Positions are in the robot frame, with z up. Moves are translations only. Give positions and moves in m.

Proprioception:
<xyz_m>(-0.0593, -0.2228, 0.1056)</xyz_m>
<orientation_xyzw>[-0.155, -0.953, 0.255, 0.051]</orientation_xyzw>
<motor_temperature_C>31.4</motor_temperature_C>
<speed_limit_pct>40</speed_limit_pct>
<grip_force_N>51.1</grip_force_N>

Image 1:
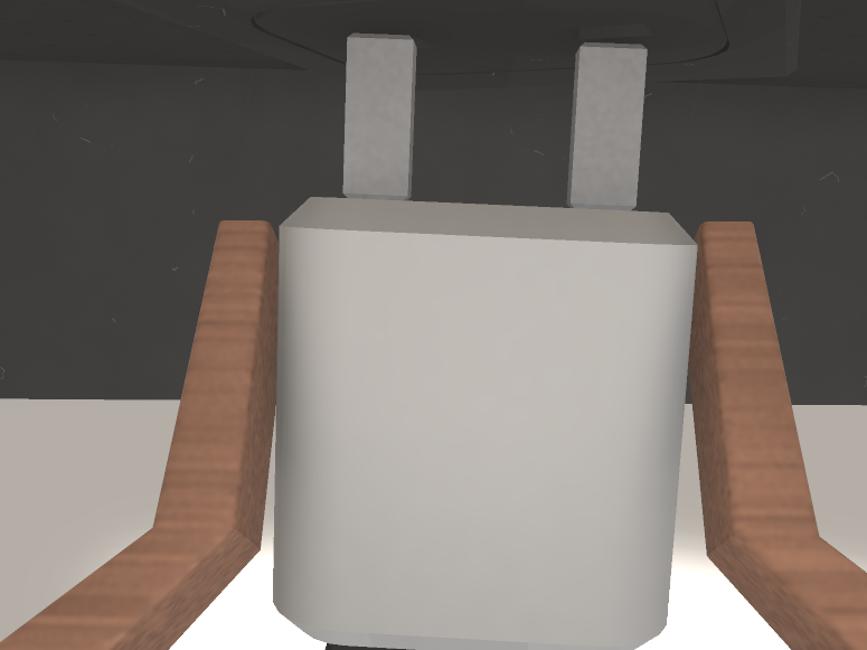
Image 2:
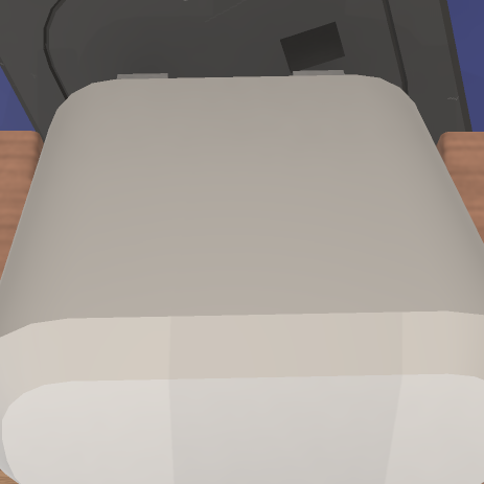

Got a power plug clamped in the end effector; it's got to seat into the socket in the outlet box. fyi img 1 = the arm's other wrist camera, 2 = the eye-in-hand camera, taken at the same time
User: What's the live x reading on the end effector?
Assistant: -0.0593 m

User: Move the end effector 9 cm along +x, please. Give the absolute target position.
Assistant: (0.0307, -0.2228, 0.1056)
